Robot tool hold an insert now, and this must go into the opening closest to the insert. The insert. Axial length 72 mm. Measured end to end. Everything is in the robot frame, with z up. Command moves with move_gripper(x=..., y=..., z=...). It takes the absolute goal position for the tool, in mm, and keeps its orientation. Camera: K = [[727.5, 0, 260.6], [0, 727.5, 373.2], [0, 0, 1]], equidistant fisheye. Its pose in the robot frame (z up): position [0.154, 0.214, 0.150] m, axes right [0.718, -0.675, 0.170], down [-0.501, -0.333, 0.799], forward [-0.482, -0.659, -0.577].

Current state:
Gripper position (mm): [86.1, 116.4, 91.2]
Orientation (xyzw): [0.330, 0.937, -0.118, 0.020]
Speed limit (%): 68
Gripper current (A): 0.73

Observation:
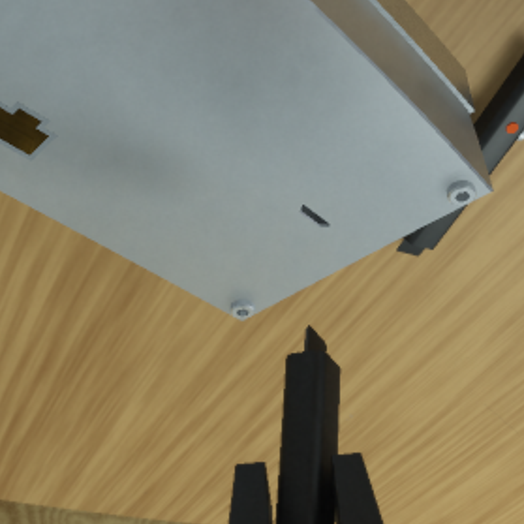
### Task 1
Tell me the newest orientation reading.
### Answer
[0.330, 0.937, -0.118, 0.020]
